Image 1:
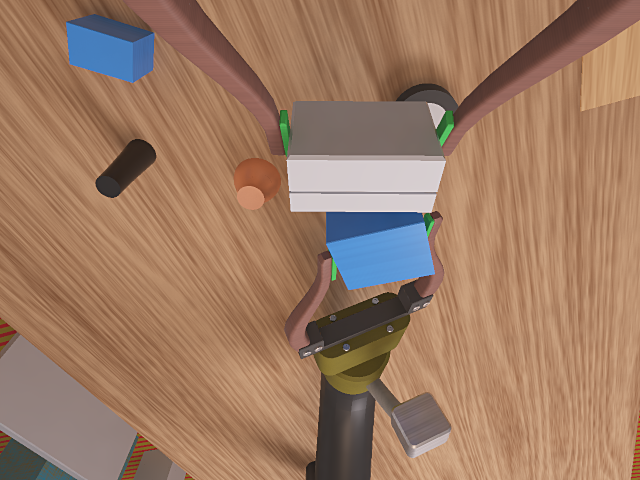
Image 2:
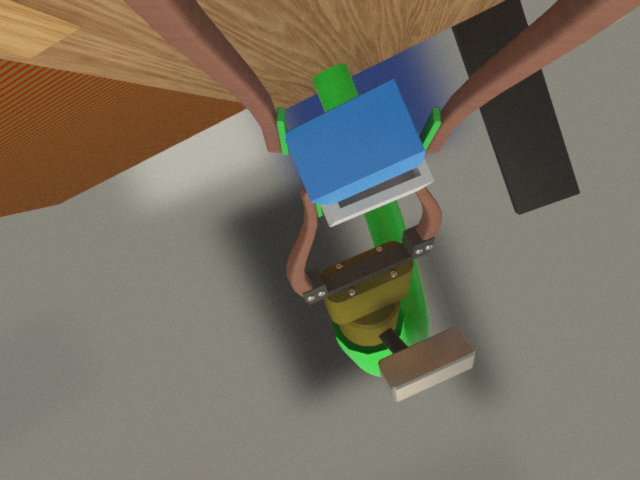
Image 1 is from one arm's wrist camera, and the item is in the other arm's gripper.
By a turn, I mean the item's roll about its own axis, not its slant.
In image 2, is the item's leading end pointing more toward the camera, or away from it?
Away
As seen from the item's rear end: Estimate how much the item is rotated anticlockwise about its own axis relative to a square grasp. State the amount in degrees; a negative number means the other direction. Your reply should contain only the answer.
23
